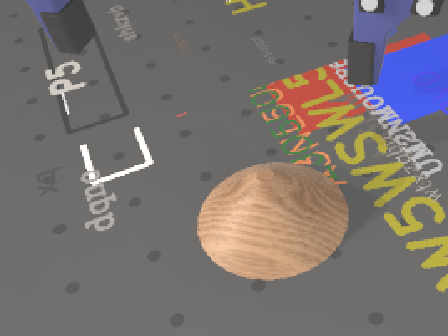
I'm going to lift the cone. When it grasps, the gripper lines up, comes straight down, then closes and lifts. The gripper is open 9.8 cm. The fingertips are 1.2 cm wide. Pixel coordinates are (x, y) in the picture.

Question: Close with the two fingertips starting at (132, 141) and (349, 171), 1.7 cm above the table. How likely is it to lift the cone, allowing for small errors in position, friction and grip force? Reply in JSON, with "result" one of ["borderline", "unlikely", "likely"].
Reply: {"result": "unlikely"}
